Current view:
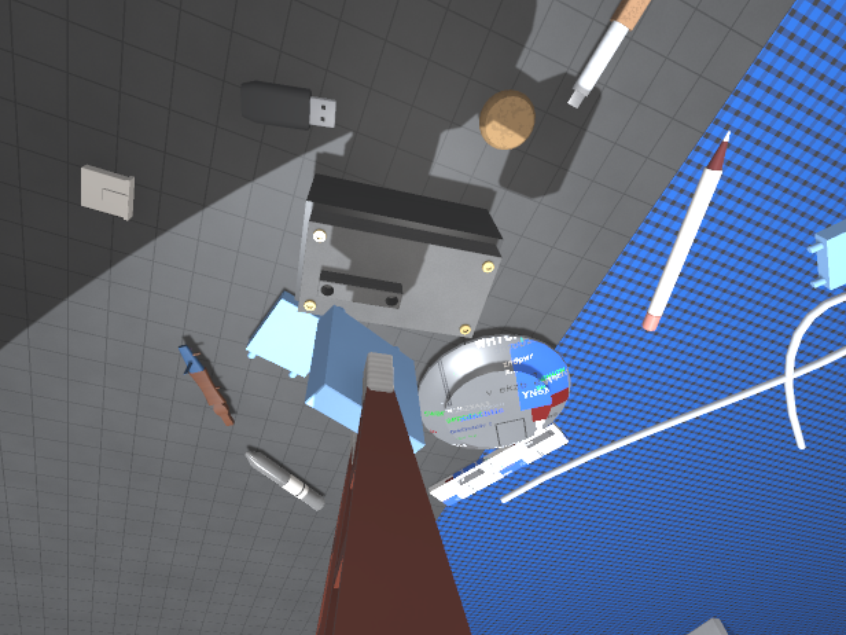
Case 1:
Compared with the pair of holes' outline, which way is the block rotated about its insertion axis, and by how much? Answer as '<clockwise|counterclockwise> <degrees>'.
clockwise 31

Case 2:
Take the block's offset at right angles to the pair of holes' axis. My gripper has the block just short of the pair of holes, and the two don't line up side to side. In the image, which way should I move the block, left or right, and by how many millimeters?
Left, 3.8 mm

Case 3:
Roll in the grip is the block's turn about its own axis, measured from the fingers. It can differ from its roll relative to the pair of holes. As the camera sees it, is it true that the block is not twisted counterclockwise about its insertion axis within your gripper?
Yes
